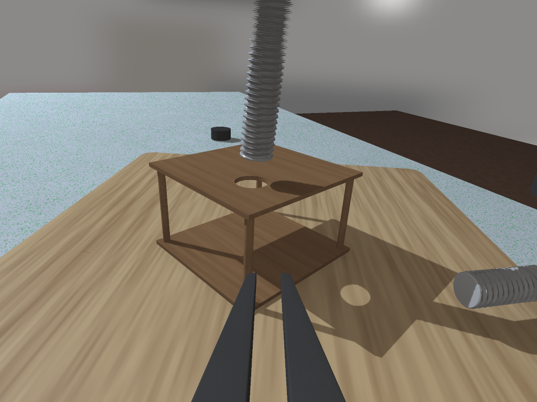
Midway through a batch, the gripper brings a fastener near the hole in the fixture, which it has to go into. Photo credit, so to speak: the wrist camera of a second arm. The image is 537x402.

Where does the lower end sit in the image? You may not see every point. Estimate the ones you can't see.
(256, 156)

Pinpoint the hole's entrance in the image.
(251, 181)

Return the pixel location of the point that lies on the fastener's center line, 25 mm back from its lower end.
(260, 113)

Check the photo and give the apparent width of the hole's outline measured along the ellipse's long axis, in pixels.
34

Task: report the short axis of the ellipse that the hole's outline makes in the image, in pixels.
12

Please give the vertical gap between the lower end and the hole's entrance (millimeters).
16

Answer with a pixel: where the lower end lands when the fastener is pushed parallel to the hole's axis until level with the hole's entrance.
(255, 181)

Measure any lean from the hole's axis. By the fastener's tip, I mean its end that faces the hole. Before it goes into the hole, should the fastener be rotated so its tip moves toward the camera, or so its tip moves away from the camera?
It should be rotated so its tip moves toward the camera.

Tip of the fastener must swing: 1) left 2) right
2

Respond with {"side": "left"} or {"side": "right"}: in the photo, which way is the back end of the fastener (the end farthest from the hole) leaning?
{"side": "right"}
